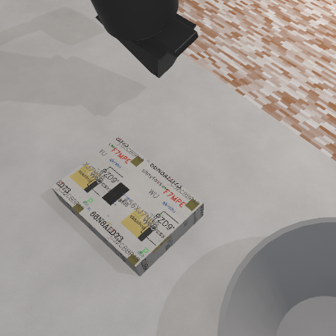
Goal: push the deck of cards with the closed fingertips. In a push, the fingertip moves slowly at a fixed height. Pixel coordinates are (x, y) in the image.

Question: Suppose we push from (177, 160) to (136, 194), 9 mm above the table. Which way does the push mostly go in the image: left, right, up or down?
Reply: left

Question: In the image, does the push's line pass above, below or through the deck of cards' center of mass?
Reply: Through it

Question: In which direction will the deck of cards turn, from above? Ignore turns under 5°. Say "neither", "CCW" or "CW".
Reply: neither
